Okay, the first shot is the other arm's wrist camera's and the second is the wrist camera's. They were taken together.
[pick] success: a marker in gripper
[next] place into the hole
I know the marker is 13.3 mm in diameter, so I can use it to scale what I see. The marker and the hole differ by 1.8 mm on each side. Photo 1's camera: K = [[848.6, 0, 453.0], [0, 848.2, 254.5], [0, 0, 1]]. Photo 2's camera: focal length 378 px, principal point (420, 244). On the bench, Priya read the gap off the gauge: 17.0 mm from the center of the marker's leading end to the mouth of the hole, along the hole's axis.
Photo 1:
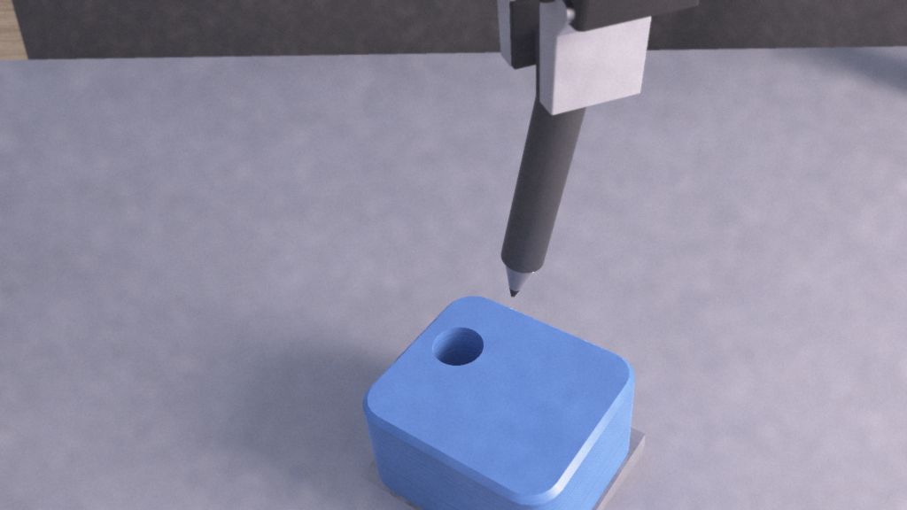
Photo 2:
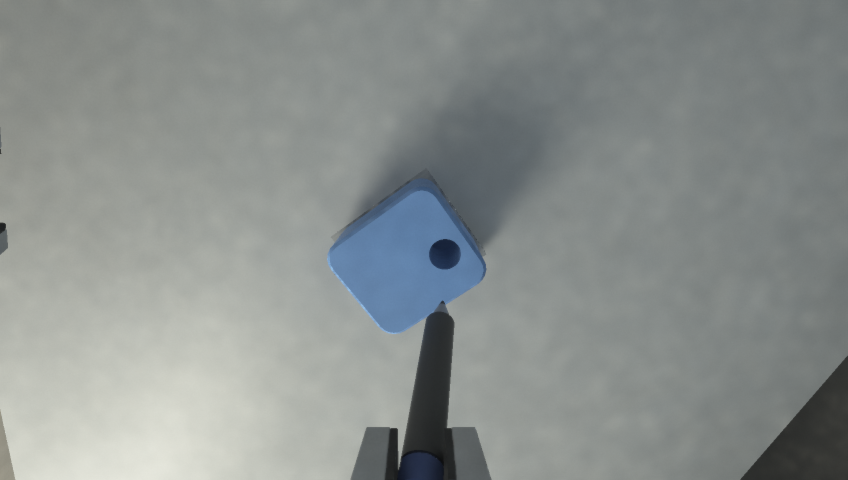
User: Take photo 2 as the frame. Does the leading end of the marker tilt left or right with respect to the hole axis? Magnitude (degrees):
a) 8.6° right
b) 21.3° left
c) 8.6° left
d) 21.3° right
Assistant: a

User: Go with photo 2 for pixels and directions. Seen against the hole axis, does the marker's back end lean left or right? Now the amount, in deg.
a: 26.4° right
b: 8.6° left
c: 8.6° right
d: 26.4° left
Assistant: b

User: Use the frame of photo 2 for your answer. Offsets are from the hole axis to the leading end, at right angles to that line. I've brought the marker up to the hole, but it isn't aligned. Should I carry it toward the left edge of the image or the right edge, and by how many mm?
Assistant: The right edge, 4.9 mm

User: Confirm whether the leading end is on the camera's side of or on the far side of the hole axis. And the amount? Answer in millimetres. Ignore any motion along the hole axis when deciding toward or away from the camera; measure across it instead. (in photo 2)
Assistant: 18.8 mm to the far side

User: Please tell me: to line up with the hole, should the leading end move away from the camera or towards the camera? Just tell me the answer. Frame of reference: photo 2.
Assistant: Towards

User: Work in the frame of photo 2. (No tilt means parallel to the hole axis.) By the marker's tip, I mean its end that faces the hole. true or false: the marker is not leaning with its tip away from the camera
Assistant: true

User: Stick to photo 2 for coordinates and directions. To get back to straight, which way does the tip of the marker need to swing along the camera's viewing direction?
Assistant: Away from the camera
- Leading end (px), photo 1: (512, 295)
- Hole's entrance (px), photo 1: (458, 346)
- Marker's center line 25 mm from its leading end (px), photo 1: (526, 239)
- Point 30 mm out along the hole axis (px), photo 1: (450, 279)
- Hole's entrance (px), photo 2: (444, 254)
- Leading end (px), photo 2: (442, 301)
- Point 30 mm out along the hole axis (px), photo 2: (448, 275)
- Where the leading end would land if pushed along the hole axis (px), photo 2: (440, 288)
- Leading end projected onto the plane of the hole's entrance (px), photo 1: (514, 332)

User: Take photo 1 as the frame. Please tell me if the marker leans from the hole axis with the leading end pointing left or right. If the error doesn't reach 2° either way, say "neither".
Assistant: Left

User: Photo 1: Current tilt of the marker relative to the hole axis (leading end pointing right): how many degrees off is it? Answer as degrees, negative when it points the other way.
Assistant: -11.3

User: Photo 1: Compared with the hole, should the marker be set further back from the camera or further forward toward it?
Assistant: Further forward

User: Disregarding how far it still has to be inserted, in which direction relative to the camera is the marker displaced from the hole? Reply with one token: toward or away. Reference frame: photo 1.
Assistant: away

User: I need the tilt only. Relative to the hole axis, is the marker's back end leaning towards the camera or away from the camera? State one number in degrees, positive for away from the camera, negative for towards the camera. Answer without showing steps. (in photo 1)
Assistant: -4.0
